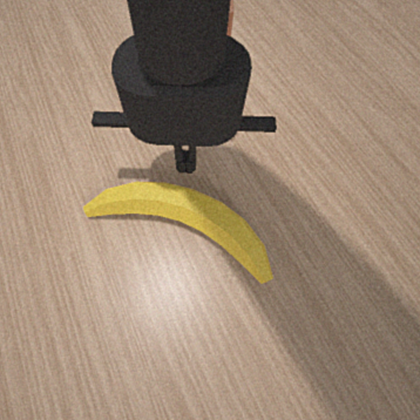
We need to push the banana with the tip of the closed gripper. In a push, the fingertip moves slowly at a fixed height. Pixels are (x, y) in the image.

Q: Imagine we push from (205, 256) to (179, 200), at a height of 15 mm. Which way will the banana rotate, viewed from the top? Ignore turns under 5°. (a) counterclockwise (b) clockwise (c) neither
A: a
